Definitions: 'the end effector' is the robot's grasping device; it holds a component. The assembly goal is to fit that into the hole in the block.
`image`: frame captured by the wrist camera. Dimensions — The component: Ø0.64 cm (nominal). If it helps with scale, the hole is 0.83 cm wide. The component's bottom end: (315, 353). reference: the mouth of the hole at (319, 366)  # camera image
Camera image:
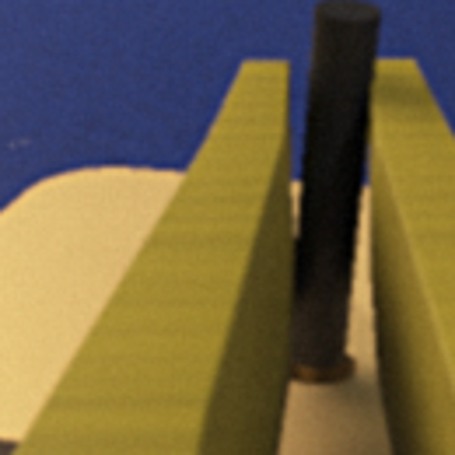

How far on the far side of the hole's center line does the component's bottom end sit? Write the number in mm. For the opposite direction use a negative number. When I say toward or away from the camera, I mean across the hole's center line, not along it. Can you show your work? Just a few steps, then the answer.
Tip at (315, 353), hole at (319, 366)
Gap along the axis ≈ 1.8 mm
Pushed straight in, it lands at (316, 368)
Its miss has a component of 2.2 px to the near side
Scale that way ≈ 4.54 px/mm
Offset = 2.2 / 4.54 = 0.5 mm
Answer: -0.5

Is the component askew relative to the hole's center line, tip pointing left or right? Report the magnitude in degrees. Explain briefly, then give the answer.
Tip at (315, 353)
30 mm back along its center line: (341, 83)
If it were straight, that would be at (310, 76)
The difference has a component of 30.7 px right
At about 10.4 px/mm, that's 30.7 / 10.4 = 3.0 mm
Its top leans asin(3.0 / 30) = 6° that way, so its tip points left
Answer: 6° left

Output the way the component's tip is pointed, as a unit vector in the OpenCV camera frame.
[-0.08, 0.91, 0.41]
